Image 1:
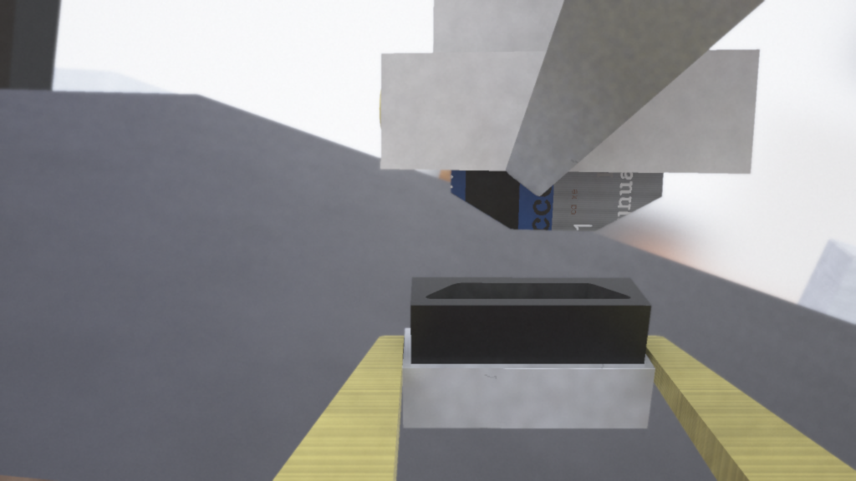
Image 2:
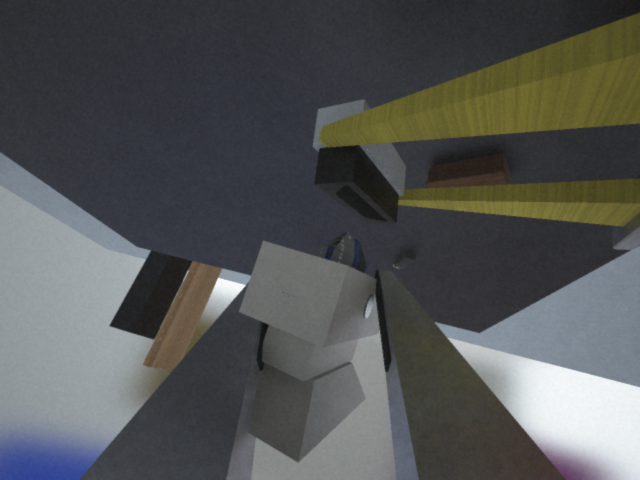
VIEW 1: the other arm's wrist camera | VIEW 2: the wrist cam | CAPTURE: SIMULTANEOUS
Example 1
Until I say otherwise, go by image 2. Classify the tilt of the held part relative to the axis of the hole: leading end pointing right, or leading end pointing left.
right
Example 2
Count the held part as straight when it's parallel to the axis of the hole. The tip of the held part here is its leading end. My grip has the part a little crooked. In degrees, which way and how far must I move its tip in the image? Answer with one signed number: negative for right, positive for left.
11°
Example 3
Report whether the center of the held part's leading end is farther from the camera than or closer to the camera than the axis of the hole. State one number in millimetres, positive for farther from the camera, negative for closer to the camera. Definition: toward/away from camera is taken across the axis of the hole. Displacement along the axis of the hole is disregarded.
-3.6
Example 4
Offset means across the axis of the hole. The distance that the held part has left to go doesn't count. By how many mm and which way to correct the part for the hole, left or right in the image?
2.3 mm right
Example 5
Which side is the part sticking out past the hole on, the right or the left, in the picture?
left
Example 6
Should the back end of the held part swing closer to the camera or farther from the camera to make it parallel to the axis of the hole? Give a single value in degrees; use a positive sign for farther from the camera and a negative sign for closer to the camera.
-4
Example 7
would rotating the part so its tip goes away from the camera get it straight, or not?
yes
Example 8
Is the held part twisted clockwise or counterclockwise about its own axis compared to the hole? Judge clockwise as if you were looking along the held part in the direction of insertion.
clockwise
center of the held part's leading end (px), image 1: (551, 229)
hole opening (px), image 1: (525, 290)
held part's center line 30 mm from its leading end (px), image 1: (557, 58)
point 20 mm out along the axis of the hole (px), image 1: (531, 186)
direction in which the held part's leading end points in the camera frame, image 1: [-0.01, 0.99, 0.13]
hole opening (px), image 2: (361, 206)
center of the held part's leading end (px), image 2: (350, 236)
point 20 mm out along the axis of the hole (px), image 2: (354, 264)
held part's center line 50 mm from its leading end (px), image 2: (303, 390)
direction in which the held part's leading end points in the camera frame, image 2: [0.30, -0.95, 0.11]
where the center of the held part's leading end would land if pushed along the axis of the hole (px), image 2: (354, 202)
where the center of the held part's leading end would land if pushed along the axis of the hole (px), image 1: (547, 289)
